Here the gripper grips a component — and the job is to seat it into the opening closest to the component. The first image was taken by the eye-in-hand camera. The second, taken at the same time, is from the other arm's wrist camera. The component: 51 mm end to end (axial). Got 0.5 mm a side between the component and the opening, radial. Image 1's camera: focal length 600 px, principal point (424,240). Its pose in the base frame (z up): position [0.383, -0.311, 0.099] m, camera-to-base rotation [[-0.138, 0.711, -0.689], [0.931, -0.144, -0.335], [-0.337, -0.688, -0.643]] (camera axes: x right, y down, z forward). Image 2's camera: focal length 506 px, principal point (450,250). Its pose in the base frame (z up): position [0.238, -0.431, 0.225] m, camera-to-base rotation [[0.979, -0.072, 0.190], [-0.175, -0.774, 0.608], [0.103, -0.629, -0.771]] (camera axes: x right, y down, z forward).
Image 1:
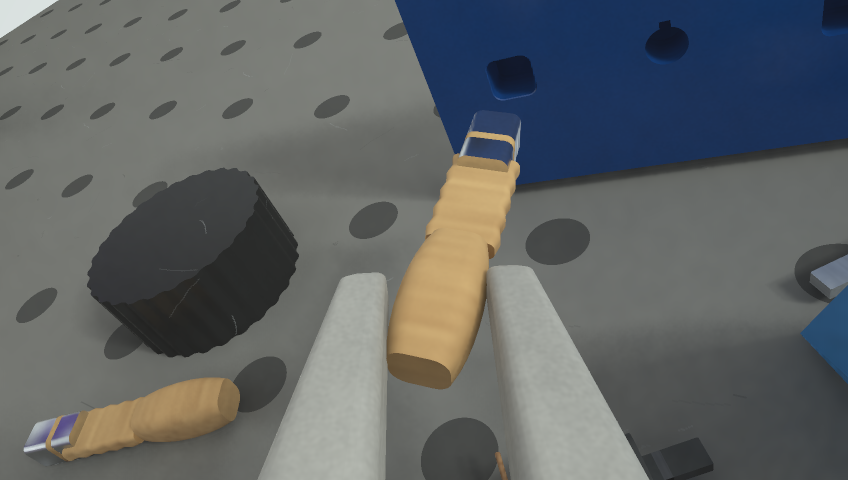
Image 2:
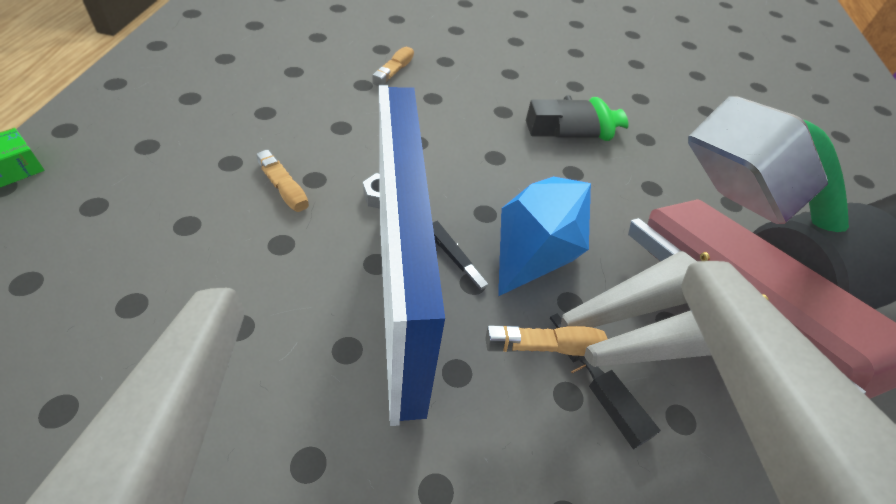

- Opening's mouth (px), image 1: (511,78)
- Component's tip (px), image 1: (497,130)
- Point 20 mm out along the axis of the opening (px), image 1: (501,134)
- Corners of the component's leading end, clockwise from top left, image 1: (475,109), (520,114), (518,150), (475,144)
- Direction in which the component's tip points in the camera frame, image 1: [0.28, -0.73, 0.63]
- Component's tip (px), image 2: (487,338)
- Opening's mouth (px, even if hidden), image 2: (427,349)
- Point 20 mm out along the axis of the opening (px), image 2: (474,346)
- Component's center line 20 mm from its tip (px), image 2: (533,339)
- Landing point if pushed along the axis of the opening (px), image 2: (428,341)
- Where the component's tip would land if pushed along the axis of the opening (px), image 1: (510,58)

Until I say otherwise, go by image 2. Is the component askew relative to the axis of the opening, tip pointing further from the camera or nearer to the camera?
Further

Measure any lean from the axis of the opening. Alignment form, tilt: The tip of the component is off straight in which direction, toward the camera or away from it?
The tip is off straight by 3° away from the camera.

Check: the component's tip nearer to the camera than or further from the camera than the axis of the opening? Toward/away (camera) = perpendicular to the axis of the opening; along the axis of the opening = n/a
Nearer

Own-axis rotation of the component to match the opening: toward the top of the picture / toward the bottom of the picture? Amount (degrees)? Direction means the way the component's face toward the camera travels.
17 degrees down

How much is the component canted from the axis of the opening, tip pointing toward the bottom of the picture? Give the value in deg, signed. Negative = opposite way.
-5

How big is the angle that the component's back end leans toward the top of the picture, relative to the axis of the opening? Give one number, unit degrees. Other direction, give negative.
-5

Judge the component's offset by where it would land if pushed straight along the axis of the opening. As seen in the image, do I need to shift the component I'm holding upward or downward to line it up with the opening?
downward

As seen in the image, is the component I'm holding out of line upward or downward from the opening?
upward

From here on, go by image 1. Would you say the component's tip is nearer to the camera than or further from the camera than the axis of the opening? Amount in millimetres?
5 mm nearer

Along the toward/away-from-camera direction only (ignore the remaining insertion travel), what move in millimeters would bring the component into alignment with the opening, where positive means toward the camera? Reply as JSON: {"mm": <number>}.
{"mm": -5}
